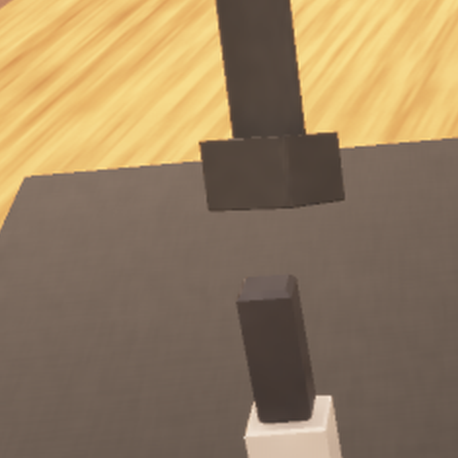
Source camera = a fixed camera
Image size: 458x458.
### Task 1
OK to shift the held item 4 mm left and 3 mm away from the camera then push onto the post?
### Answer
Not yet. Tilt the held item's tail end 3 degrees left and 16 degrees towards the camera, pivoting on its leading end. Turn it 27 degrees counterclockwise, as seen from its tail end. Then make that move, and push it straight on.
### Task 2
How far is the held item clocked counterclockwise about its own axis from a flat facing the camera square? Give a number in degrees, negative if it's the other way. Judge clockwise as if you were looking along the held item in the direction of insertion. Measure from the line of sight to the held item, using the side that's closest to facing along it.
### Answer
-35
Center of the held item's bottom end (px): [277, 205]
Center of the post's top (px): [265, 283]
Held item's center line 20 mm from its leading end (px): [263, 87]
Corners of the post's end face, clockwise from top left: [246, 277], [289, 274], [284, 290], [241, 293]
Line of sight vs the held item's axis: 87 degrees
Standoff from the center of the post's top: 15 mm
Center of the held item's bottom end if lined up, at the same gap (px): [251, 203]
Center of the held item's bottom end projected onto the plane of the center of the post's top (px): [291, 286]
